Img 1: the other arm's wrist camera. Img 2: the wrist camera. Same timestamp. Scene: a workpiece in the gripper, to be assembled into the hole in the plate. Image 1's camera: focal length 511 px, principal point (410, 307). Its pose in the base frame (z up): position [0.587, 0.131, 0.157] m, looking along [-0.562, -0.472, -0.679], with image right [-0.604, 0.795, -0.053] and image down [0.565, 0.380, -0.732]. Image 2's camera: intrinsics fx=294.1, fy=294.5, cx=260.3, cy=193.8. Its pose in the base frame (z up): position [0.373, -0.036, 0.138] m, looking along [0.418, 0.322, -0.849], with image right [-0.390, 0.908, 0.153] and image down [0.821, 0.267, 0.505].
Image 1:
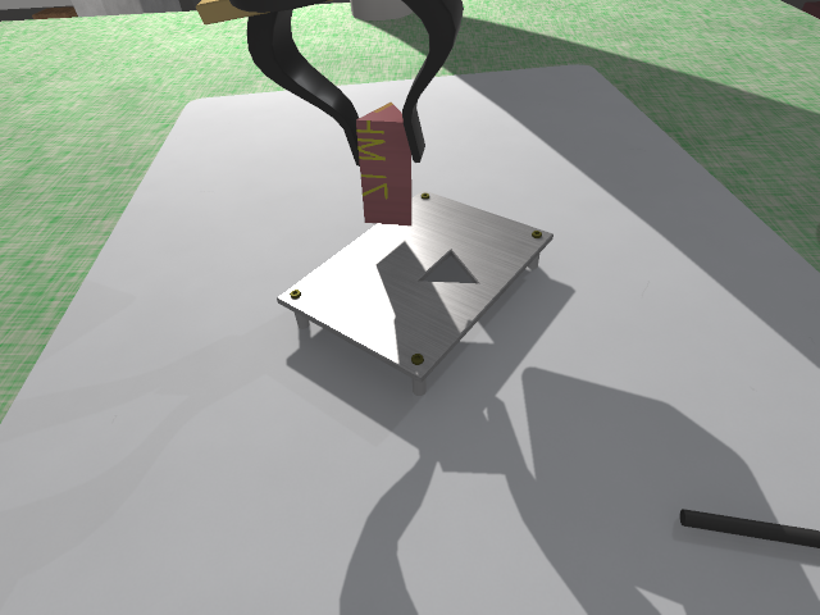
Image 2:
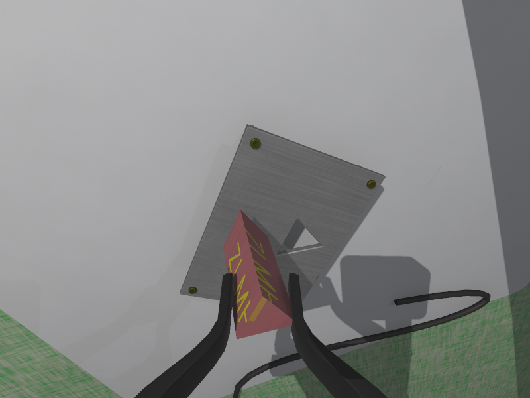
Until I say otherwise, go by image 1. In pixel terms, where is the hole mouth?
(448, 270)
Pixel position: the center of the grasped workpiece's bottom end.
(390, 216)
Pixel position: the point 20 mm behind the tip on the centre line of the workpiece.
(388, 175)
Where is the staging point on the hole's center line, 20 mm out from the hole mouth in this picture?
(448, 230)
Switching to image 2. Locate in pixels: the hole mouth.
(298, 240)
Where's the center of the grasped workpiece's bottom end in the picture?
(244, 231)
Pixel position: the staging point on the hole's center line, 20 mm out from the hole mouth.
(310, 268)
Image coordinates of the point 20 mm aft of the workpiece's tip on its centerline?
(251, 263)
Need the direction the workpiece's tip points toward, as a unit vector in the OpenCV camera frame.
[-0.20, -0.51, 0.84]
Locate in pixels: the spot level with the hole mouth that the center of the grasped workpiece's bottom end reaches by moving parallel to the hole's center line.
(241, 216)
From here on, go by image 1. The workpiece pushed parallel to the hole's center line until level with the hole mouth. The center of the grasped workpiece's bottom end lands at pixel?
(392, 237)
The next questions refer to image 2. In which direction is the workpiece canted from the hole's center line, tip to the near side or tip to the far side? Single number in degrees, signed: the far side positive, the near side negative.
-1
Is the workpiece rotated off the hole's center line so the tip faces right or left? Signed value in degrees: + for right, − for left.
-2
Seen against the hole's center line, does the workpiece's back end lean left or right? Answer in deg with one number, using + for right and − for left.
2
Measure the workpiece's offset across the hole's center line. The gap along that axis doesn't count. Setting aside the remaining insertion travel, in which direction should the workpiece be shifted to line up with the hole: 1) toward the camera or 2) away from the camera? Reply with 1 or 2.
2
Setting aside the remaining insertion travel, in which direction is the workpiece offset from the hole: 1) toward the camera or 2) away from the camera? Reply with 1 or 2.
1
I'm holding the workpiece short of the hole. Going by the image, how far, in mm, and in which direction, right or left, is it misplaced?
23.8 mm, left
